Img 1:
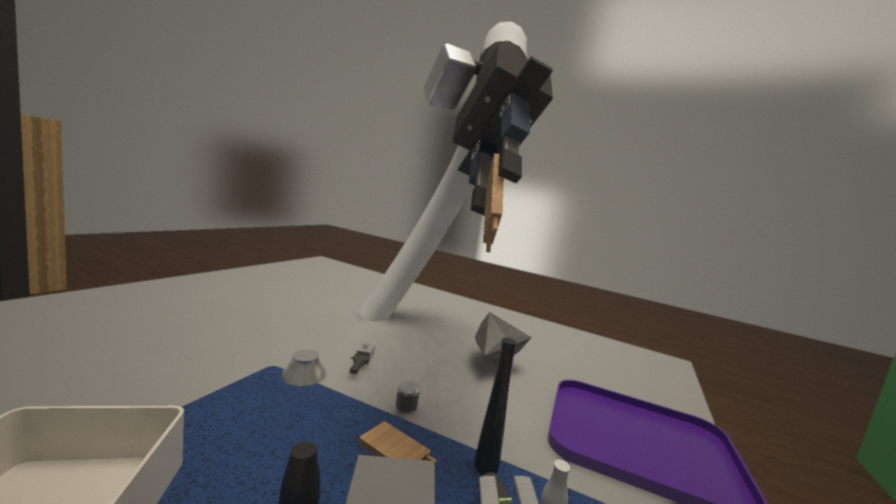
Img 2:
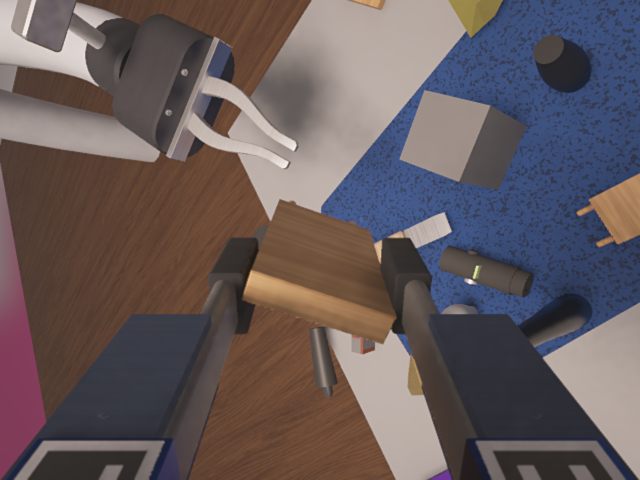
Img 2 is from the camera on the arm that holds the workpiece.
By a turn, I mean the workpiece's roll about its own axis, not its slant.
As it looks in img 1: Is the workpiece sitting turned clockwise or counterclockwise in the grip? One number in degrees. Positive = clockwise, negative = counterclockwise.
-20
